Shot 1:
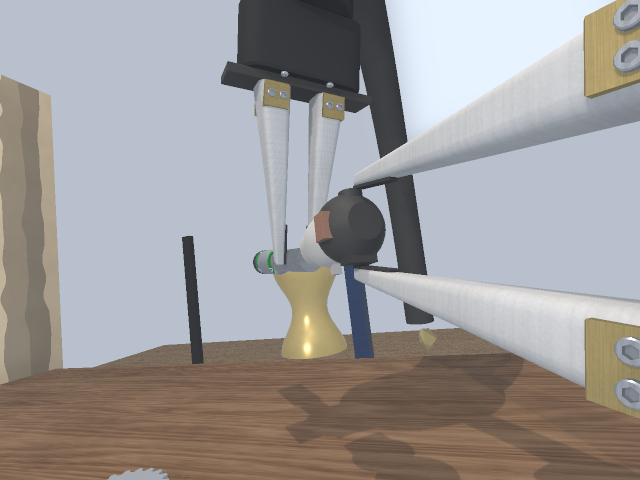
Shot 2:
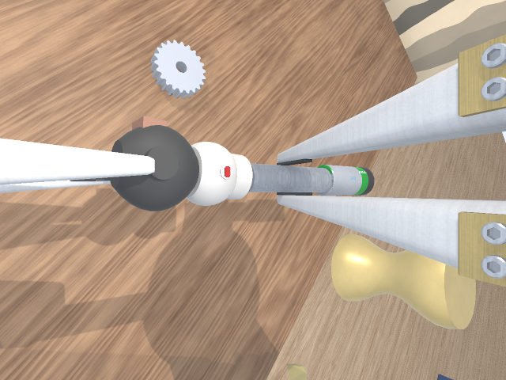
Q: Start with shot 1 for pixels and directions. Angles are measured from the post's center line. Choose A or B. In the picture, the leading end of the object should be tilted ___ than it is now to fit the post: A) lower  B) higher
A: B
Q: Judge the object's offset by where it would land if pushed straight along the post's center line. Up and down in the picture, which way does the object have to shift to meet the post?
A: Down
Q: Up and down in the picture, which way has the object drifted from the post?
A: Up
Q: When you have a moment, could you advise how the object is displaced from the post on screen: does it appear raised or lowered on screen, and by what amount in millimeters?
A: Raised, 6.5 mm
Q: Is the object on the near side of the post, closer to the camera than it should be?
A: No
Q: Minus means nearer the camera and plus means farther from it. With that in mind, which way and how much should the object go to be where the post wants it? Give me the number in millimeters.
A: -0.9 mm
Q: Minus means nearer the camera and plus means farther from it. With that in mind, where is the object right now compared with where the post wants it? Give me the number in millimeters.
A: +0.9 mm
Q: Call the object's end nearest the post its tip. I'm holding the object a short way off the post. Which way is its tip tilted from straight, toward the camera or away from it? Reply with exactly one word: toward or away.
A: away
